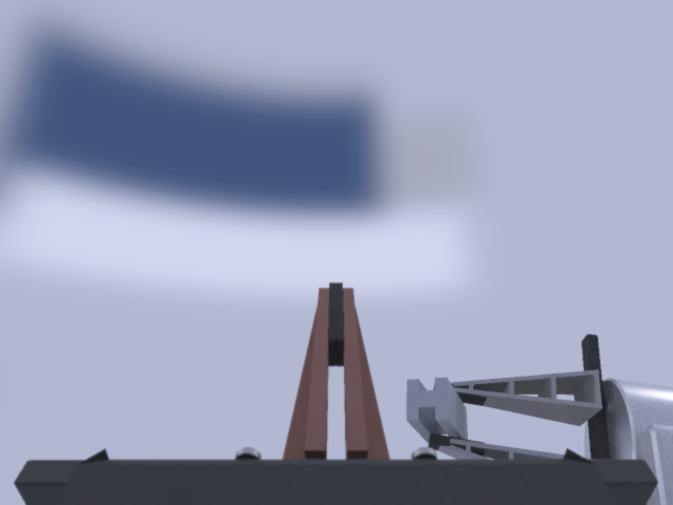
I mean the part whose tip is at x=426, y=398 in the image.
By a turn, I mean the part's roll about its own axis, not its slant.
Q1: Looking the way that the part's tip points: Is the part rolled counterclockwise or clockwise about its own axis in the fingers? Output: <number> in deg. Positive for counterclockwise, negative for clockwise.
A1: -6.0
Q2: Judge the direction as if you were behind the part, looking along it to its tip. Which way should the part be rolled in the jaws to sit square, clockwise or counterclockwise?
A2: Counterclockwise
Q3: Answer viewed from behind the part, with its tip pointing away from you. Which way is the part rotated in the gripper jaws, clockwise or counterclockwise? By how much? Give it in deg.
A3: Clockwise, 6.0 degrees
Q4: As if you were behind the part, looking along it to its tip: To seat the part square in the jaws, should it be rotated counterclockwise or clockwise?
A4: Counterclockwise
